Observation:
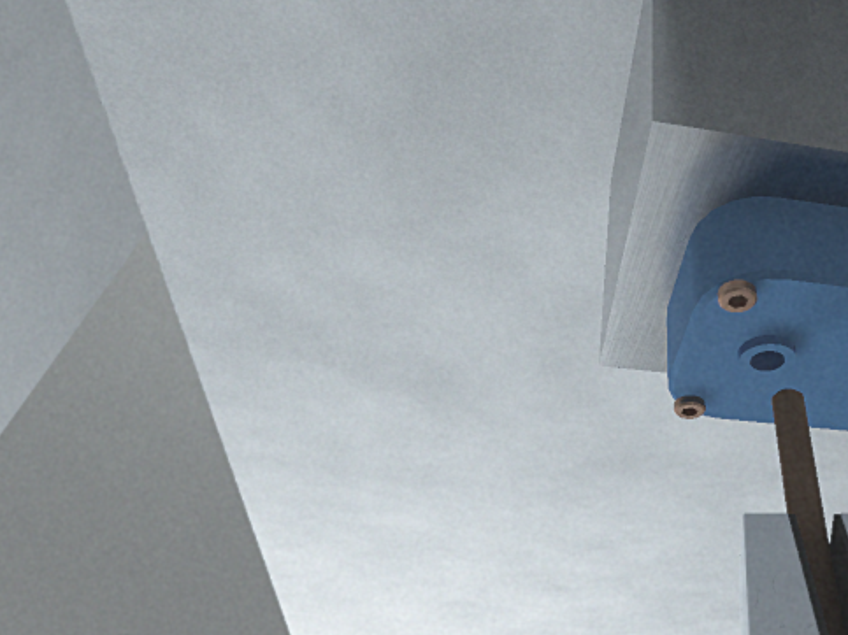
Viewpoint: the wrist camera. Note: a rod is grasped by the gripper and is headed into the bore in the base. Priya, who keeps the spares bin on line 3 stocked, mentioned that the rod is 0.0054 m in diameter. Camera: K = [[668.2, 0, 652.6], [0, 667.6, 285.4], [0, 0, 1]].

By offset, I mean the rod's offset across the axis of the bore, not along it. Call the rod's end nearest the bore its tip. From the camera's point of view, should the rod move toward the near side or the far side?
Toward the near side.
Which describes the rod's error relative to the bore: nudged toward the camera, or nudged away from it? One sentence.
It's nudged away from the camera.
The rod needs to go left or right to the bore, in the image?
Left
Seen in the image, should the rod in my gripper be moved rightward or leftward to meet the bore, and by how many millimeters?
Leftward, 2.4 mm
